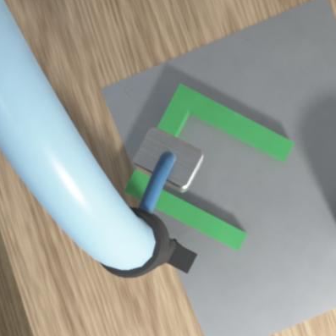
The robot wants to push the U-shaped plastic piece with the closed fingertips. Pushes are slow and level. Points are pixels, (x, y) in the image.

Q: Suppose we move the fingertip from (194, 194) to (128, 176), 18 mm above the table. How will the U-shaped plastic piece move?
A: It slides, and turns clockwise by about 10° (seen from above).

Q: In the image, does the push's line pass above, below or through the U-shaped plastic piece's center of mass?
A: Below it

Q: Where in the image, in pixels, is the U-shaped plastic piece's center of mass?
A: (197, 162)

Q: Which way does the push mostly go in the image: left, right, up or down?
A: left
